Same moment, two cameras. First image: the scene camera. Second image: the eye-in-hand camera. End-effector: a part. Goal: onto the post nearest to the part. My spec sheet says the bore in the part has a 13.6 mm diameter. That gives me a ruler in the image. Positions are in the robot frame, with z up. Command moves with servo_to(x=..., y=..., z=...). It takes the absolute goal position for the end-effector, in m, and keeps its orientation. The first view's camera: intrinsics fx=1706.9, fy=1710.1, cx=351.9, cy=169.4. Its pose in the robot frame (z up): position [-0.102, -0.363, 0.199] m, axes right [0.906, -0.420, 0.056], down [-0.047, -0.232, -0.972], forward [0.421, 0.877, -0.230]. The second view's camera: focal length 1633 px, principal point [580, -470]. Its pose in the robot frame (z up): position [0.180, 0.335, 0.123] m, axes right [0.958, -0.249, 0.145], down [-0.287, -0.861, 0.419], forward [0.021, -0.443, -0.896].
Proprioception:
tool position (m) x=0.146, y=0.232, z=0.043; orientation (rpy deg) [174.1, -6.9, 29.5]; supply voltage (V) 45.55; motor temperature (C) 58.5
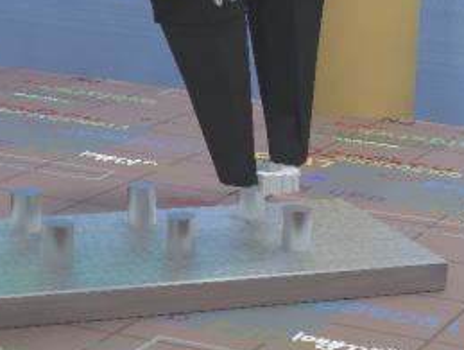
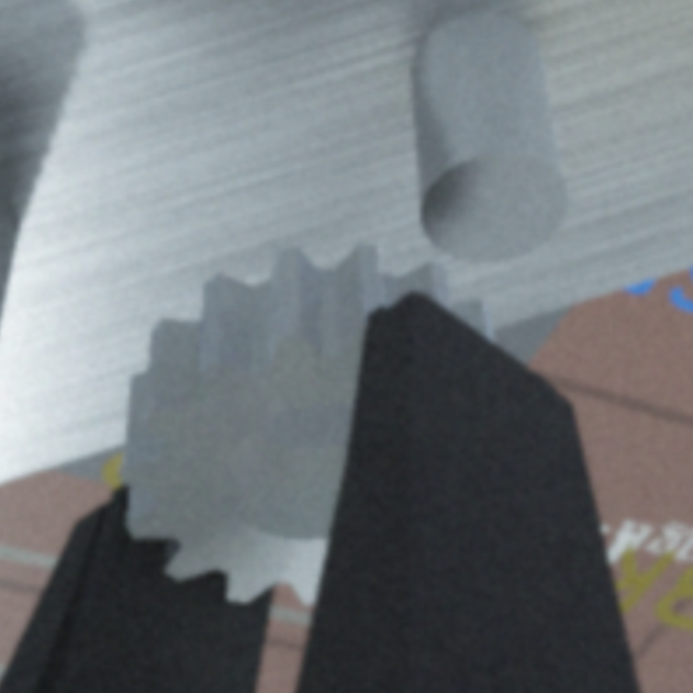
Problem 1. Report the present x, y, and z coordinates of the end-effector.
x=0.146, y=0.232, z=0.043
